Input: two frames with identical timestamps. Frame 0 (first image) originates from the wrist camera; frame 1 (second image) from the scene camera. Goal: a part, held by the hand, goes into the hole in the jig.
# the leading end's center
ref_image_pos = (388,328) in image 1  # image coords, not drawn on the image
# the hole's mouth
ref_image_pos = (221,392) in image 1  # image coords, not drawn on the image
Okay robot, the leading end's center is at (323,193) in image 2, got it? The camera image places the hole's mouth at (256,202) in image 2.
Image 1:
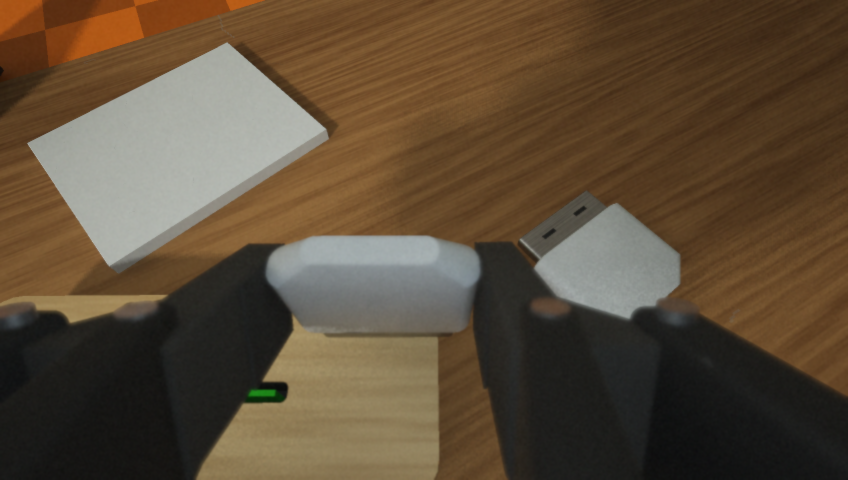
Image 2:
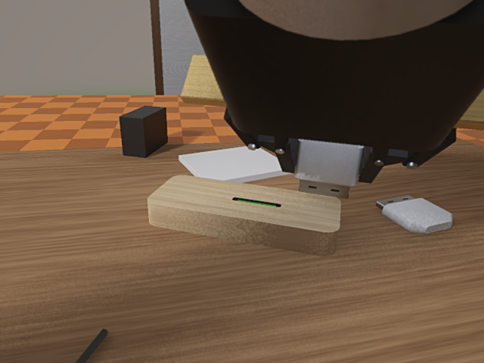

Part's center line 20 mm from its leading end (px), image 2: (327,164)
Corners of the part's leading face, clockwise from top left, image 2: (298,188), (348,195), (348,199), (297,191)
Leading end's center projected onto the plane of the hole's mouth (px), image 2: (321,202)
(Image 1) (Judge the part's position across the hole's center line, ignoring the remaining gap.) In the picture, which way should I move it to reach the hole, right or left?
left
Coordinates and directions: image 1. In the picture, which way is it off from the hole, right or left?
right
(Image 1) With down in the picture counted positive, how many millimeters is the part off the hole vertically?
-13.7 mm
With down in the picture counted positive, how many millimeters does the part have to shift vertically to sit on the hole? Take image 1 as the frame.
13.7 mm
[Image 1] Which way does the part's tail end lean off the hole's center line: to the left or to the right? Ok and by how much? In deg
0.6° right
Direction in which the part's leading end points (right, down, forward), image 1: [0.00, 0.48, 0.87]
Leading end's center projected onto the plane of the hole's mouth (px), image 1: (390,336)
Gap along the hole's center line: 6.1 mm
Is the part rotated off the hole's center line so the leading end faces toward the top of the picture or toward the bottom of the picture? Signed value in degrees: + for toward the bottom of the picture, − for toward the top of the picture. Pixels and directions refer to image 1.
-1.9
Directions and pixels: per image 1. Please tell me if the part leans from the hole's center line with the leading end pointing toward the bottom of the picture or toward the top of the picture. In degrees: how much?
1.9° up
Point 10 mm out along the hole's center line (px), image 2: (257,187)
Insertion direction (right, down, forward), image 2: [-0.03, 0.92, 0.40]
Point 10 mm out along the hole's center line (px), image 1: (203,381)
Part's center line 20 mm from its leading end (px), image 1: (380,296)
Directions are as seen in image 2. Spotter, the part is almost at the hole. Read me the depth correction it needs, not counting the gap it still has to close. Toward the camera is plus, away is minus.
+9.3 mm
